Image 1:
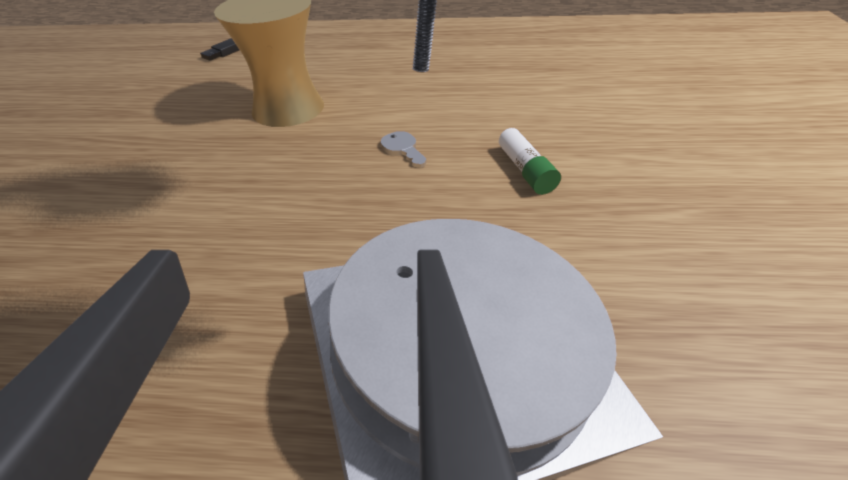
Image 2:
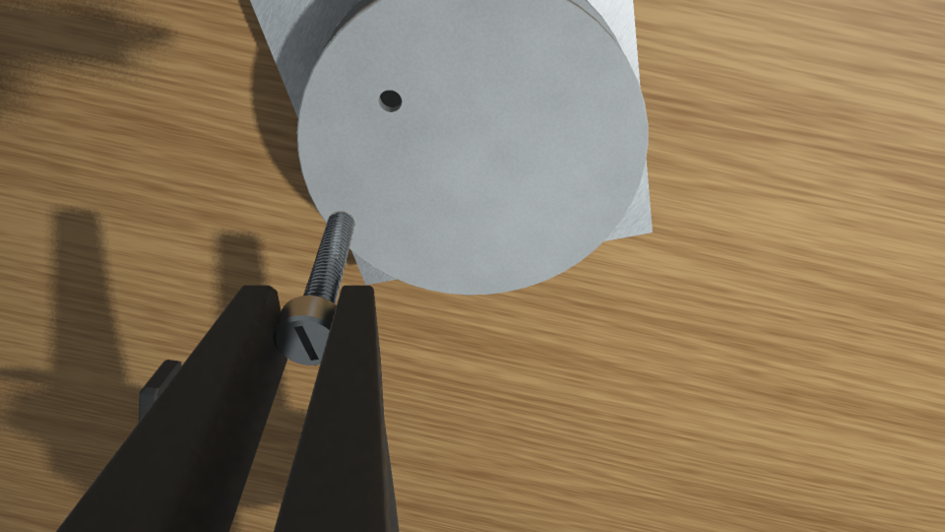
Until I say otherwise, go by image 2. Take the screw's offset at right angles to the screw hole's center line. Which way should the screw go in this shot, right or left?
It should go right.

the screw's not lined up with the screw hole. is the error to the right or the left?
to the left

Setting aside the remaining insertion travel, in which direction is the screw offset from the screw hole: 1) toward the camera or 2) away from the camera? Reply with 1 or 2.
1

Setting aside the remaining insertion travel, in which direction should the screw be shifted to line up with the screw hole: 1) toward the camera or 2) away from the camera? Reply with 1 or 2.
2

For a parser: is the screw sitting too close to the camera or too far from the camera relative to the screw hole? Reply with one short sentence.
It is too close to the camera.
